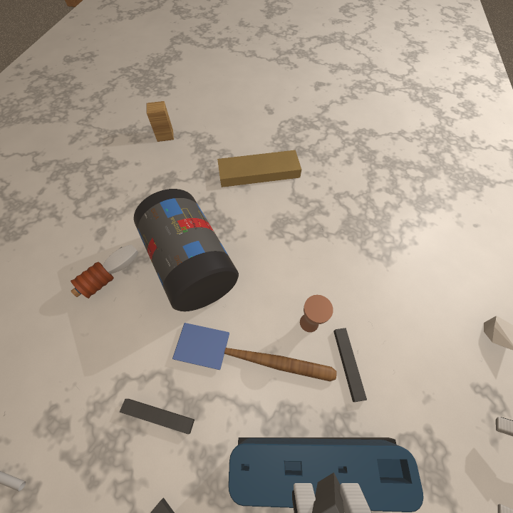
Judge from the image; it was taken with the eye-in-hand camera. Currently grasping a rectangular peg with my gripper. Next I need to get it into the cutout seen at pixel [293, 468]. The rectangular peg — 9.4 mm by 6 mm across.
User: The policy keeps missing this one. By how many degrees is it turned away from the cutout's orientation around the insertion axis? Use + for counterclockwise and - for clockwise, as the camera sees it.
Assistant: 27°
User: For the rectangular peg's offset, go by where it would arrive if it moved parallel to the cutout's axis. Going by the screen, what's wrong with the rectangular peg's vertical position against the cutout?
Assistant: It's low
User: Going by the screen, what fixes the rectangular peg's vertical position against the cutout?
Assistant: Bring it higher
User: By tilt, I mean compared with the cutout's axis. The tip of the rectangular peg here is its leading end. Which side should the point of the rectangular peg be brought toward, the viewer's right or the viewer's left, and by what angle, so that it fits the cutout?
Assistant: The viewer's left, 7°
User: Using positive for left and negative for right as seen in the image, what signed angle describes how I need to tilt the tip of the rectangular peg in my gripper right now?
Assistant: 7°
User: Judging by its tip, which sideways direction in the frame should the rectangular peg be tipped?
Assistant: Left
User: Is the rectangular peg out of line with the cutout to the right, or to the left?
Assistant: right
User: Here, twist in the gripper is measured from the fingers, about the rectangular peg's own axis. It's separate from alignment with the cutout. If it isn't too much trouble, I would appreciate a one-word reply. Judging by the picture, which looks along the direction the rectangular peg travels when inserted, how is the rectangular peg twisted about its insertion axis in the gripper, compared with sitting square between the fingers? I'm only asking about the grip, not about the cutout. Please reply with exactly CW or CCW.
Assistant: CCW
